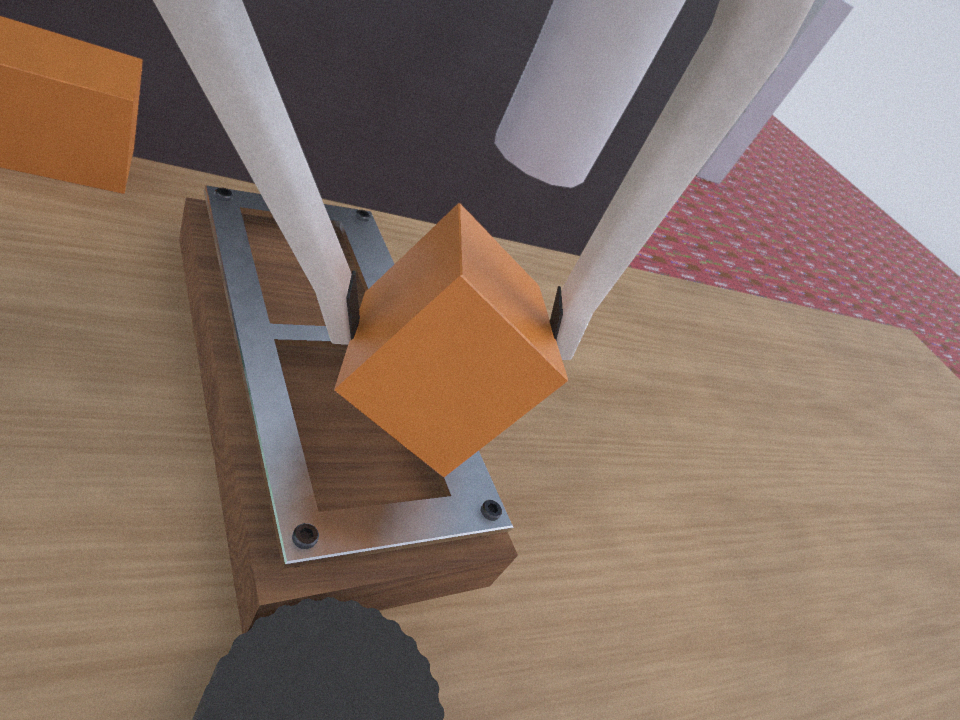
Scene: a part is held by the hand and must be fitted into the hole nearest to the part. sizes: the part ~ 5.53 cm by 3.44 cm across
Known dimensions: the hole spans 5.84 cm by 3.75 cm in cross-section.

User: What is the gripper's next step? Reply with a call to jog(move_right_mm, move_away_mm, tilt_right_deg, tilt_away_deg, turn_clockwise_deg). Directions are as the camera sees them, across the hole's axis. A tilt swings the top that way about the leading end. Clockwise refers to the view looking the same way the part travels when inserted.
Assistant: jog(-5.0, -1.1, -20, -16, -30)
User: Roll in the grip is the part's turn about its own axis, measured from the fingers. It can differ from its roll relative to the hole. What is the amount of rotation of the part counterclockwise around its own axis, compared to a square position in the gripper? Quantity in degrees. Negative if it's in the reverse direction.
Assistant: 2
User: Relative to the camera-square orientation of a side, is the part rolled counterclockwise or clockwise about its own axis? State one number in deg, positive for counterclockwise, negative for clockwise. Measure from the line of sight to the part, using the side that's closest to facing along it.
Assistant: 19
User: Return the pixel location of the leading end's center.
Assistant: (399, 376)
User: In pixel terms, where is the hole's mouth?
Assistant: (359, 414)
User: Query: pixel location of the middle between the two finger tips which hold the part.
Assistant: (453, 338)
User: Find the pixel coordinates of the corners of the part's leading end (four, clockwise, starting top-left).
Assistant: (364, 293), (445, 366), (443, 478), (333, 390)
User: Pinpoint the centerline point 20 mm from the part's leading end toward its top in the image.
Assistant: (453, 329)
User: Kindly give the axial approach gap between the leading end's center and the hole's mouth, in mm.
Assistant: 18.9
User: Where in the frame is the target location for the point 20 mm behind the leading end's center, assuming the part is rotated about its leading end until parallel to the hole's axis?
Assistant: (426, 322)
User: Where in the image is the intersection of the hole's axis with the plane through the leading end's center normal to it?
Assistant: (381, 370)
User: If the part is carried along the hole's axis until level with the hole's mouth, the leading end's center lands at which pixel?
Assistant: (377, 420)
